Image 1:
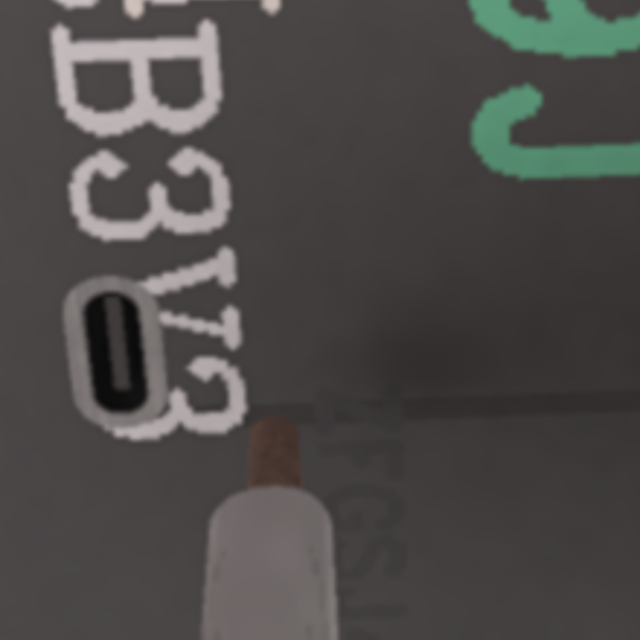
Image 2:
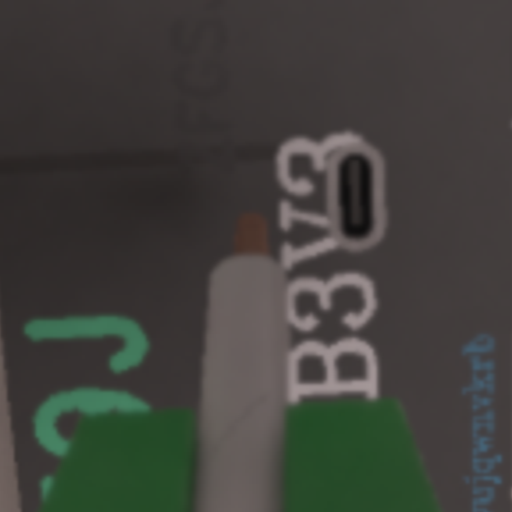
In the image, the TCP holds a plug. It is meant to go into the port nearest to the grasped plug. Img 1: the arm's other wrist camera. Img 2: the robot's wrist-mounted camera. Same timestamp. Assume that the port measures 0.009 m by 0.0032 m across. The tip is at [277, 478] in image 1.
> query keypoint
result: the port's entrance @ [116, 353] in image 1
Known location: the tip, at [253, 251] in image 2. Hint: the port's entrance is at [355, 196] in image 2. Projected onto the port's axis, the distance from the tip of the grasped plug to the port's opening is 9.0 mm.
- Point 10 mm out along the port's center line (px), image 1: [97, 490]
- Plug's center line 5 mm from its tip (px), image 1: [275, 546]
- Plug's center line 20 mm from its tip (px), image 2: [246, 440]
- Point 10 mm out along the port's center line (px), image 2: [362, 260]
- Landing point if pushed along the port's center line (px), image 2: [254, 194]
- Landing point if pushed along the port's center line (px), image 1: [282, 357]

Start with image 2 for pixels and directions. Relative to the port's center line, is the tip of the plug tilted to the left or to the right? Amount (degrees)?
Right, 0.6 deg

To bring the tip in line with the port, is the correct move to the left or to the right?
Right

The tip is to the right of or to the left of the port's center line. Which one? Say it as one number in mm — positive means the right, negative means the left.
-9.1

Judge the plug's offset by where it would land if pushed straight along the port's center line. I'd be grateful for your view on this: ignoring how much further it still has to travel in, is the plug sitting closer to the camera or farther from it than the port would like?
closer

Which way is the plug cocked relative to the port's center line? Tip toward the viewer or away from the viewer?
Toward

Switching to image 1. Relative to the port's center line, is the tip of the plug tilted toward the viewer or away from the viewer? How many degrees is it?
Away, 5.8 deg

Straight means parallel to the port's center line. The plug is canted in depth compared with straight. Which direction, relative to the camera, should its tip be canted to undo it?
Toward the camera
